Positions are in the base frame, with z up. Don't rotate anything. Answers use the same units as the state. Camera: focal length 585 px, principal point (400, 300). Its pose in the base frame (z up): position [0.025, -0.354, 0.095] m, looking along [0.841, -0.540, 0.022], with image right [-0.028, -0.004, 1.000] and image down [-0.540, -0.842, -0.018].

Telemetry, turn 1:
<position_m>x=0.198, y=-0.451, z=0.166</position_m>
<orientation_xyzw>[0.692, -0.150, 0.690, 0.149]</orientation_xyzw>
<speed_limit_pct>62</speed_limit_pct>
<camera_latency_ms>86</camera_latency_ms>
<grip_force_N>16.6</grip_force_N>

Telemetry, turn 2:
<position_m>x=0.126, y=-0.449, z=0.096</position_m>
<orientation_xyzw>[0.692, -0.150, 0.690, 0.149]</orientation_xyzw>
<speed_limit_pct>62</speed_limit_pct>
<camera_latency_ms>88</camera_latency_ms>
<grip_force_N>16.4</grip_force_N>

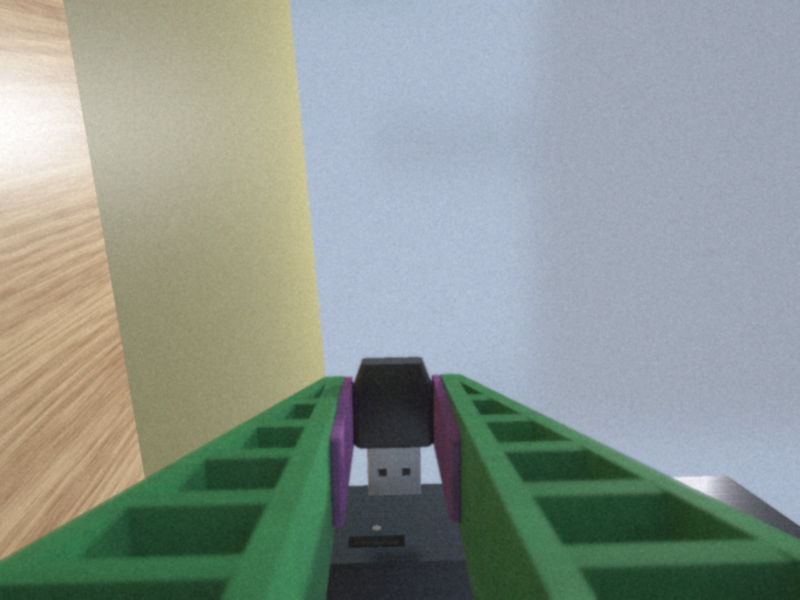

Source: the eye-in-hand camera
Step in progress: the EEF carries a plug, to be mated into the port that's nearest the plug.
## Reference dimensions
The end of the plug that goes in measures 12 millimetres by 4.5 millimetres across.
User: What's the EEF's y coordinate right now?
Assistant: -0.449
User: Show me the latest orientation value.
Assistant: [0.692, -0.150, 0.690, 0.149]
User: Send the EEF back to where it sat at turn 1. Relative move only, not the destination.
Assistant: x=0.072, y=-0.002, z=0.070
